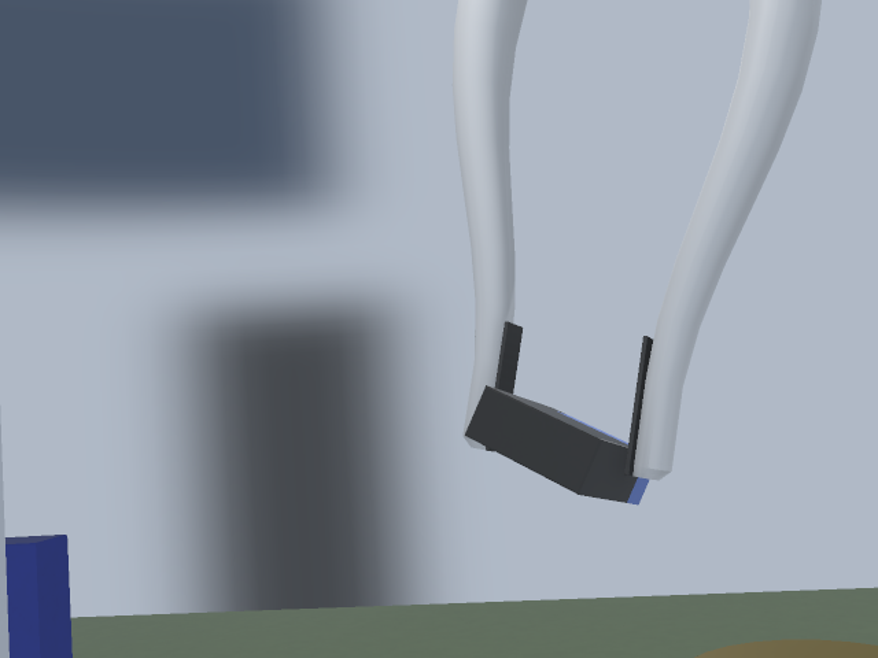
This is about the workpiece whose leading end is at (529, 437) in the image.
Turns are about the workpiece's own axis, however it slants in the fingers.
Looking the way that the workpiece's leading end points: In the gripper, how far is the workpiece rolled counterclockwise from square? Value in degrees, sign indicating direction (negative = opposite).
+15
